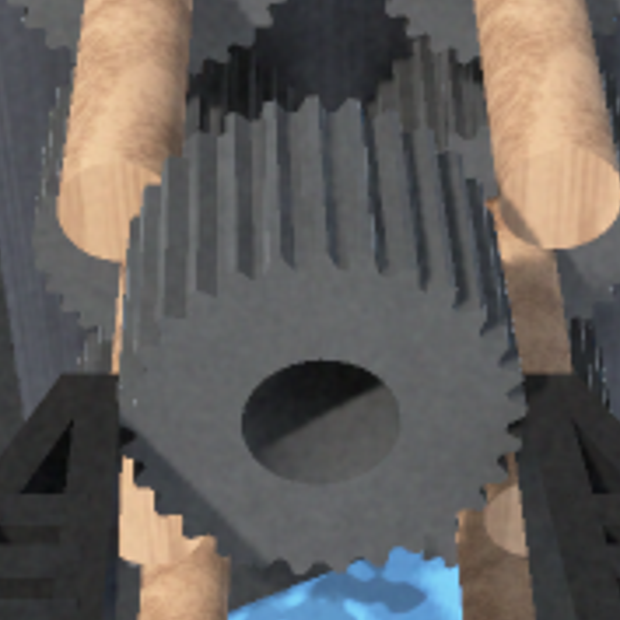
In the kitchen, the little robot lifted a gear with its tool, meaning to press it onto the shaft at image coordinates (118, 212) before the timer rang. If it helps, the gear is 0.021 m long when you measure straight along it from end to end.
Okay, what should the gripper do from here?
Swing the gear's tail end 3 degrees away from the viewer, pivoting on its leading end. Shift the gear 15.4 mm to the left. Then guide it straight on.
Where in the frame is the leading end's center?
(311, 258)
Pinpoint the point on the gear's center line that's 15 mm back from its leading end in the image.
(318, 376)
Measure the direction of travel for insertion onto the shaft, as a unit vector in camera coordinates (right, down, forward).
[0.02, -0.67, 0.74]
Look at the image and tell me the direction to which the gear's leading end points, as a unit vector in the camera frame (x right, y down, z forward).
[0.00, -0.63, 0.78]
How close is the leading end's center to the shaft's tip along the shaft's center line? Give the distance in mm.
5.3 mm
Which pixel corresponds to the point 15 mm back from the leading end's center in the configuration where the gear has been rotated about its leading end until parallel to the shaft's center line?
(313, 384)
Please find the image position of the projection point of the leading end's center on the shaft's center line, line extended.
(113, 252)
